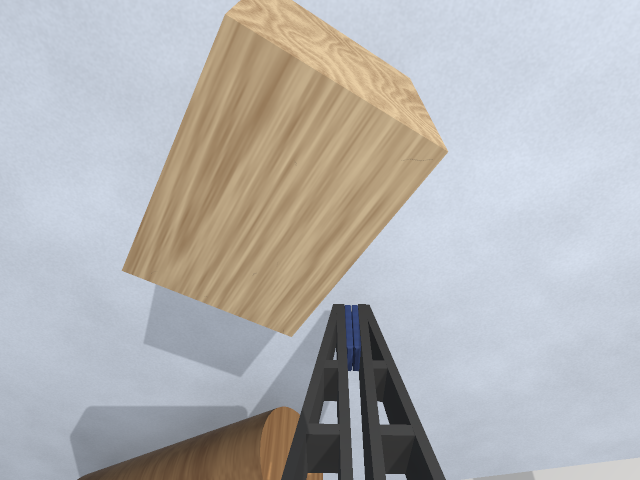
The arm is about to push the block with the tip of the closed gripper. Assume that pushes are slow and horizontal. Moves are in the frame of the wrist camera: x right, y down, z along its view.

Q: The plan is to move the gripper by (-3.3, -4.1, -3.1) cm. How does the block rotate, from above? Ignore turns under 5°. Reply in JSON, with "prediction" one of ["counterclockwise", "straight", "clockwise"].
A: {"prediction": "clockwise"}
